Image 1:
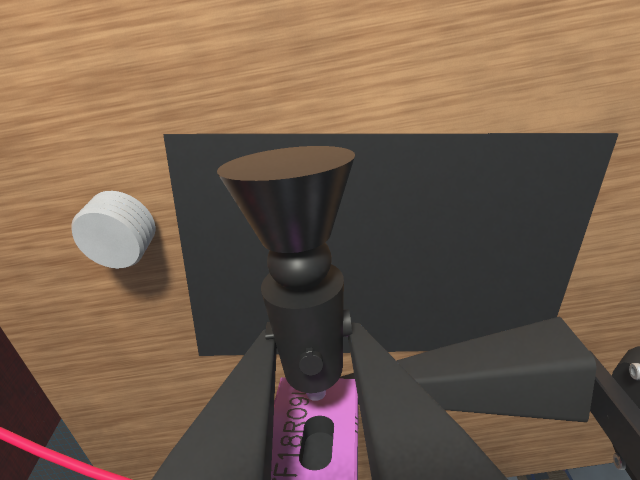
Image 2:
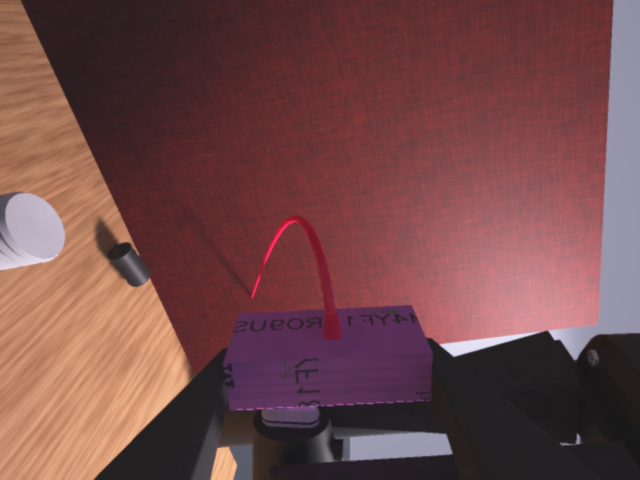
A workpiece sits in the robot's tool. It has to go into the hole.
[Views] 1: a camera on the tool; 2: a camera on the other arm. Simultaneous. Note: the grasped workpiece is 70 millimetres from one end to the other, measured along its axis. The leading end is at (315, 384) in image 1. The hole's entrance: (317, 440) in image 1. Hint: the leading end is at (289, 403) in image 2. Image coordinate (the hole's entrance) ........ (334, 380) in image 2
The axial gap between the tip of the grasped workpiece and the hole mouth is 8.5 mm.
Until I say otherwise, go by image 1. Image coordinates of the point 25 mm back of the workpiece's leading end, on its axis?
(306, 314)
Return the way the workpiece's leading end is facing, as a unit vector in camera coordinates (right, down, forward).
[0.10, 0.93, 0.34]
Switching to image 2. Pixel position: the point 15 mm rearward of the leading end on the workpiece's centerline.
(293, 438)
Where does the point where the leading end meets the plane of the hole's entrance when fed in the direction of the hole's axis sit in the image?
(287, 380)
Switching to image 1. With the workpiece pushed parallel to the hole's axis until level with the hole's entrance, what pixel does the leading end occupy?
(316, 406)
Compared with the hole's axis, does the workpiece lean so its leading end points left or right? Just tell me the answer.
Right
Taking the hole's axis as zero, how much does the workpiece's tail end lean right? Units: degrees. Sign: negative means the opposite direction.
-4
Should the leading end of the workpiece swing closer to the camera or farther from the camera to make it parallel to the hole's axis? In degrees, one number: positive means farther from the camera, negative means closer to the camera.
0
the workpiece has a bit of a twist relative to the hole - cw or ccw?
ccw
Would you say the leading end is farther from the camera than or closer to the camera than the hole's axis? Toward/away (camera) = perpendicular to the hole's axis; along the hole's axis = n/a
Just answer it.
Farther
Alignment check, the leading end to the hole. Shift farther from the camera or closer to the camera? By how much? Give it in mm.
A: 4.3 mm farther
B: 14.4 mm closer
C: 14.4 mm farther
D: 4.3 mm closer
B
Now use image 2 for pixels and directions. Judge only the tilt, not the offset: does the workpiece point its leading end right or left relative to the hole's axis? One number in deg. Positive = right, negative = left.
-1
